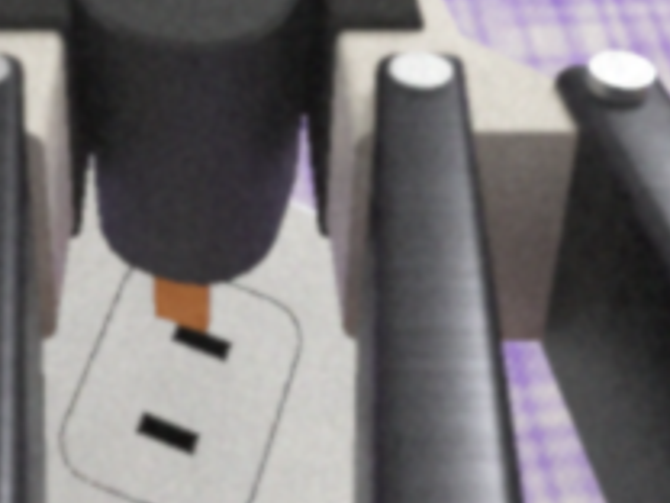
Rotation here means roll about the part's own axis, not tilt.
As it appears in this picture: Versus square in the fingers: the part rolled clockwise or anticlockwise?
Clockwise
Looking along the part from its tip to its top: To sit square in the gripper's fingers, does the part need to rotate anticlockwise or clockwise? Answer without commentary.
Clockwise
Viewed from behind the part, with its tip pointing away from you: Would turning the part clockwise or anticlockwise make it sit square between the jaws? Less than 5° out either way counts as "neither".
Anticlockwise
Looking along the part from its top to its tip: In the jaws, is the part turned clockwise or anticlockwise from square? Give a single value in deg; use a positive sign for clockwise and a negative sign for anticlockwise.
+17
